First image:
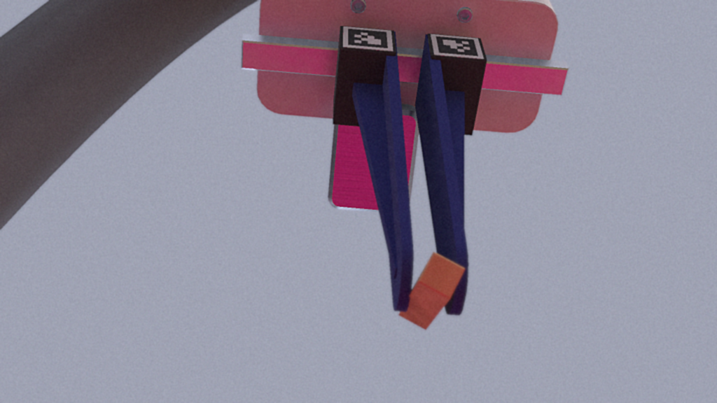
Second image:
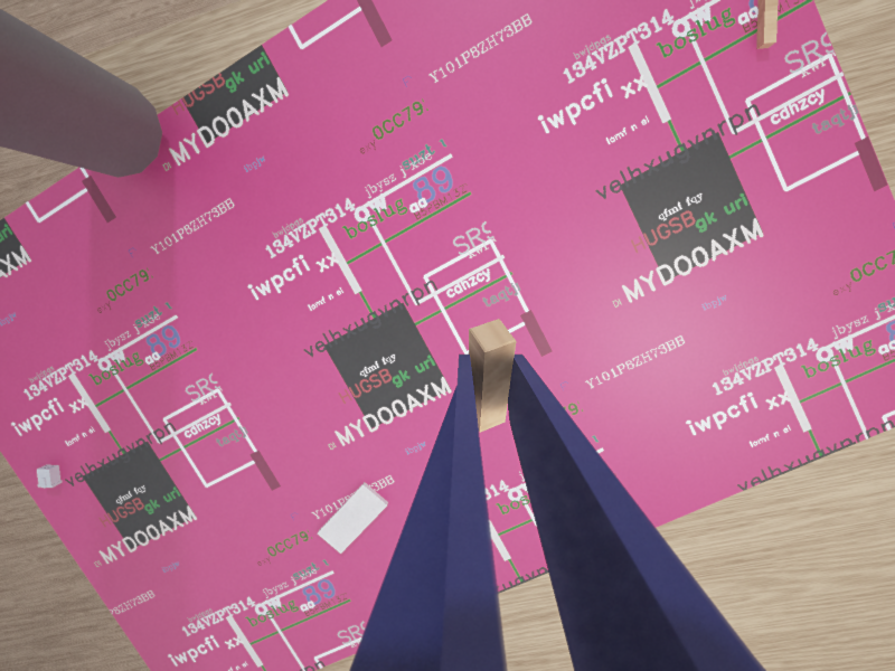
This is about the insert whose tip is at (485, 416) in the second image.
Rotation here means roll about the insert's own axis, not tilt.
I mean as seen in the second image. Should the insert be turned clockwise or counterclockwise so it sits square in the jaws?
clockwise
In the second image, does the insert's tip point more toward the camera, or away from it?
away
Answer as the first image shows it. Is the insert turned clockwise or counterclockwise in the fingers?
clockwise
